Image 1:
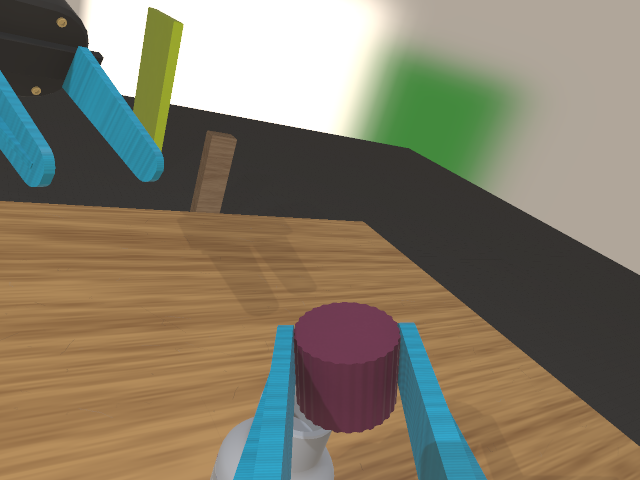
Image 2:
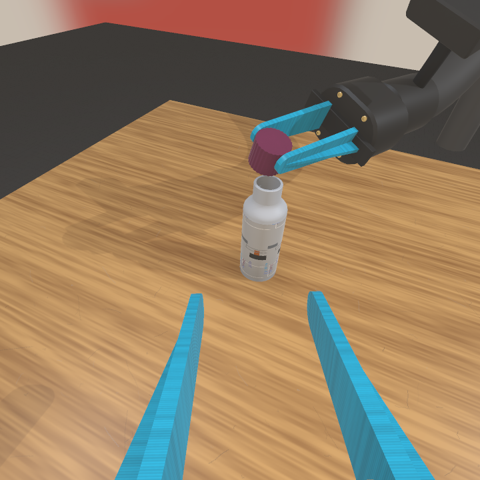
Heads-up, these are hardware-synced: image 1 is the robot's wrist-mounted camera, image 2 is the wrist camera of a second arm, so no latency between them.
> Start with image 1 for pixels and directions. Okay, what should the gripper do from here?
Tilt the grasped object's tail end 17.2° right and 5.5° away from the camera, pivoting on its leading end. Move the grasped object 12.9 mm left and 1.0 mm away from the camera. Then guide it straight on.

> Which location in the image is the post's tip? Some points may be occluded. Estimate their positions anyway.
[299, 406]

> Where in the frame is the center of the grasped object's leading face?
[346, 394]

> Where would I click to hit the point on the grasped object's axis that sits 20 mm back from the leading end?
[346, 343]

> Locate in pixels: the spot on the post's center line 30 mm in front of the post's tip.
[325, 334]

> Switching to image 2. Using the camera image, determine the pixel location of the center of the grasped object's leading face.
[265, 162]

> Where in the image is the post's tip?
[268, 182]

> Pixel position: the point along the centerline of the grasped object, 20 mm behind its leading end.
[272, 145]

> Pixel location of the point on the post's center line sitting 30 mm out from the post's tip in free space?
[272, 152]

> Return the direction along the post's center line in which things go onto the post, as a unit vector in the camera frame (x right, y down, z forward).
[-0.04, 0.71, 0.71]

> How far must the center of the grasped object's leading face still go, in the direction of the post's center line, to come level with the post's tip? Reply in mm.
12.8 mm

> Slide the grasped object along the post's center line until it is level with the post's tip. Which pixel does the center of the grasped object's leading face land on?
[264, 174]

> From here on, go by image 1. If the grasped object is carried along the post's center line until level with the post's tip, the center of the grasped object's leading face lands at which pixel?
[333, 424]

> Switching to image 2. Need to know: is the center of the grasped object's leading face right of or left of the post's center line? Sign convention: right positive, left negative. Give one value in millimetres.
-4.9

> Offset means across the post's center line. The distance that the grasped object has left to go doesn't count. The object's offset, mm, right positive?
-4.9 mm
